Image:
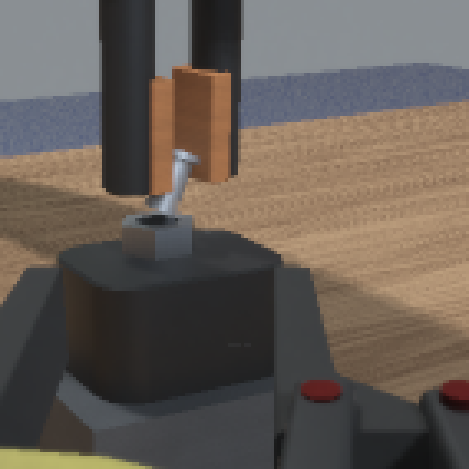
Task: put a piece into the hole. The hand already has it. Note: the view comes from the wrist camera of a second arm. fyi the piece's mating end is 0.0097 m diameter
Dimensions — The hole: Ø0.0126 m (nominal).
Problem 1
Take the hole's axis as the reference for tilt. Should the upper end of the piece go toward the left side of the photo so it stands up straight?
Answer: Yes

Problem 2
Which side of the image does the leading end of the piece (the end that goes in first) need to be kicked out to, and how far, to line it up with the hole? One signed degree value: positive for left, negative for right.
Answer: -19°

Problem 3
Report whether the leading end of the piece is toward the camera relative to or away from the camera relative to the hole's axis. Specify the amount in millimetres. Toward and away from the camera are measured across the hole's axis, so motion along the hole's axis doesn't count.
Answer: Can't tell exactly from this view: probably between 5 mm toward and 11 mm away. A closer look or another angle would help.

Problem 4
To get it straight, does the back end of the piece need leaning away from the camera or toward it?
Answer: Toward the camera

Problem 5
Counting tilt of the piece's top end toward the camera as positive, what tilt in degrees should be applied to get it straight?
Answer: 14°
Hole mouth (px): (157, 220)
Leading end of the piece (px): (159, 211)
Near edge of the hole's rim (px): (158, 226)
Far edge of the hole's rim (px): (157, 215)
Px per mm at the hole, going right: 3.5
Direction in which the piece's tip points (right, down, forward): [-0.31, 0.95, 0.06]
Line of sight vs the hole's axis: 75 deg
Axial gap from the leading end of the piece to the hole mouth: 3 mm
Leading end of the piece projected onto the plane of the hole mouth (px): (160, 221)
